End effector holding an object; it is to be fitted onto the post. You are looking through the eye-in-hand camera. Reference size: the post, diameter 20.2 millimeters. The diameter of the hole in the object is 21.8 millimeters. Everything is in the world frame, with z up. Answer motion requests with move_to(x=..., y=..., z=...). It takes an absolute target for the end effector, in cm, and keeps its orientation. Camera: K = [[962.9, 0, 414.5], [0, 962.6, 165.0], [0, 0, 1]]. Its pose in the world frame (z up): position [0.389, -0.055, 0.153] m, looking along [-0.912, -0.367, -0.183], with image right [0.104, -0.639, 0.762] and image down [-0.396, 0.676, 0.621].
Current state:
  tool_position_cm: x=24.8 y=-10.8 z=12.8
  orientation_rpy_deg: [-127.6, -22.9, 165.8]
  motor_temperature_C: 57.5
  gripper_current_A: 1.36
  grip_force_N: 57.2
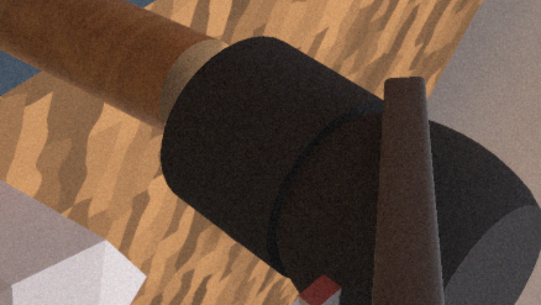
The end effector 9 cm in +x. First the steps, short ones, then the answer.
Now at x=24.8 y=-10.8 z=12.8
Move by x=9.0 y=0.0 z=0.0
x: 24.8 + 9.0 = 33.8
y: -10.8 + 0.0 = -10.8
z: 12.8 + 0.0 = 12.8
Answer: move_to(x=33.8, y=-10.8, z=12.8)
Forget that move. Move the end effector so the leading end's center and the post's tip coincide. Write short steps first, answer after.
Now at x=24.8 y=-10.8 z=12.8
Move by x=-1.3 y=-0.4 z=-1.4
x: 24.8 - 1.3 = 23.5
y: -10.8 - 0.4 = -11.2
z: 12.8 - 1.4 = 11.4
Answer: move_to(x=23.5, y=-11.2, z=11.4)
